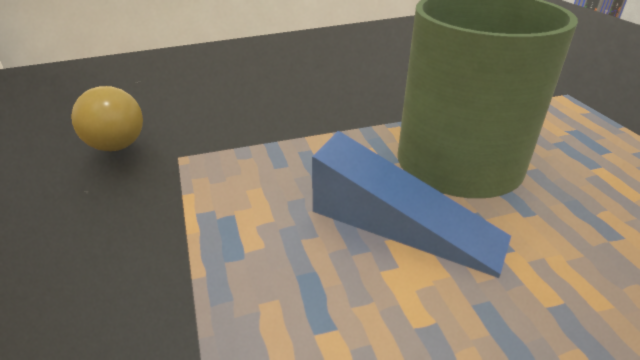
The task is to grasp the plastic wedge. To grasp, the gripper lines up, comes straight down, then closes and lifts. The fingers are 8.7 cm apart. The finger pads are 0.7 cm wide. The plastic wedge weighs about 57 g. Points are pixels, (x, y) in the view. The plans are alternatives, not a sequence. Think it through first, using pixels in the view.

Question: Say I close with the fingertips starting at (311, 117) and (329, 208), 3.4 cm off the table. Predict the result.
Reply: Way in: clear.
The fingers overlap it by 0.4 cm from their tips.
They meet a corner or a slope.
That's too steep for friction to hold.
Answer: It slips out as the fingers close.

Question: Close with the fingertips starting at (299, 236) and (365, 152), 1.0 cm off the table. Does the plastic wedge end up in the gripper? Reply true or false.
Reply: Way in: clear.
The fingers overlap it by 2.7 cm from their tips.
Width at the pads: 2.9 cm
Once gripped, the pads press on it head-on.
Weight: about 57 g
Center of mass: (384, 199), 2.9 cm horizontally from the middle of where it's gripped
The pads can hold that.
Answer: true

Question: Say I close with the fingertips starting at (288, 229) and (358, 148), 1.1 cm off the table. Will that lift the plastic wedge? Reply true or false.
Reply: Way in: clear.
The fingers overlap it by 2.6 cm from their tips.
Width at the pads: 2.9 cm
Once gripped, the pads press on it head-on.
Weight: about 57 g
Center of mass: (384, 199), 3.6 cm horizontally from the middle of where it's gripped
The pads can hold that.
Answer: true

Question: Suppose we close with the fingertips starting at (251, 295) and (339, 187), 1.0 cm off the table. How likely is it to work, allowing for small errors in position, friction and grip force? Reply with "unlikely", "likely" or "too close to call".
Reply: Way in: a finger hits the plastic wedge at (336, 146).
Answer: unlikely

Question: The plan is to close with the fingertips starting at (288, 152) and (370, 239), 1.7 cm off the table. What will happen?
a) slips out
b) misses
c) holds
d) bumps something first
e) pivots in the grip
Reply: Way in: clear.
The fingers overlap it by 2.0 cm from their tips.
They meet a corner or a slope.
That's too steep for friction to hold.
Answer: a

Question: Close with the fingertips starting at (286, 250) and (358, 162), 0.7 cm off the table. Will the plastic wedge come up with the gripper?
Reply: Way in: clear.
The fingers overlap it by 3.0 cm from their tips.
Width at the pads: 3.1 cm
Once gripped, the pads press on it head-on.
Weight: about 57 g
Center of mass: (384, 199), 3.0 cm horizontally from the middle of where it's gripped
The pads can hold that.
Answer: Yes
